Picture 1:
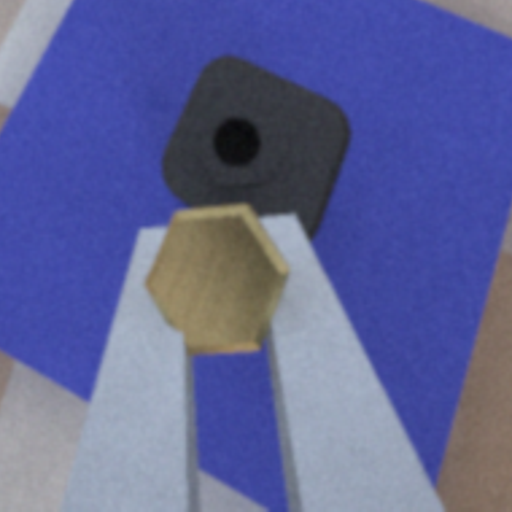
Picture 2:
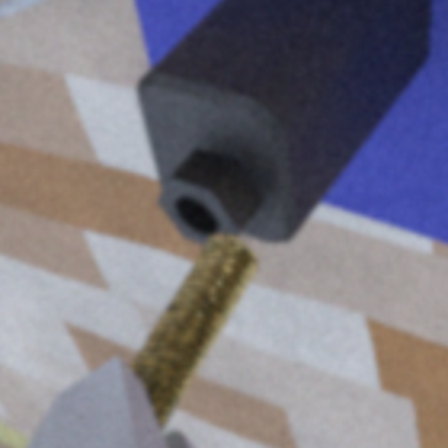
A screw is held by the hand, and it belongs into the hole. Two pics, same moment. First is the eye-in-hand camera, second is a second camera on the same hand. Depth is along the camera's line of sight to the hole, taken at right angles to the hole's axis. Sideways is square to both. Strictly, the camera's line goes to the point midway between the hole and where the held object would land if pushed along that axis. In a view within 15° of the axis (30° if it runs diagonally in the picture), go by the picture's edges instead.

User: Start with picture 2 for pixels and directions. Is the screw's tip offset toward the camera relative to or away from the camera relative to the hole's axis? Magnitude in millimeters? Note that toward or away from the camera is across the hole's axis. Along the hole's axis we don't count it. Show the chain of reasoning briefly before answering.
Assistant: Leading end at [234, 252], hole at [196, 216]
Gap along the axis ≈ 11.8 mm
Pushed straight in, it lands at [270, 208]
Its miss has a component of 53.0 px toward the camera
Scale that way ≈ 3.01 px/mm
Offset = 53.0 / 3.01 = 17.6 mm
Answer: toward, 17.6 mm

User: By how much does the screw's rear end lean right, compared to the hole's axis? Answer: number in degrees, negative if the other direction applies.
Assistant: 6

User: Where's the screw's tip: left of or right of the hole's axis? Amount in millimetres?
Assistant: right, 9.5 mm
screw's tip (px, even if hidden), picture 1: [245, 247]
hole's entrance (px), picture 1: [236, 141]
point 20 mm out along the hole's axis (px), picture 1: [239, 130]
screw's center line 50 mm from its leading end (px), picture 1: [220, 274]
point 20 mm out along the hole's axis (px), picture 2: [136, 287]
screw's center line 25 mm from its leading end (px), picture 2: [163, 369]
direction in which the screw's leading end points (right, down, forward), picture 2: [0.47, -0.73, 0.49]
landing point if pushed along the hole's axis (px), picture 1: [243, 246]
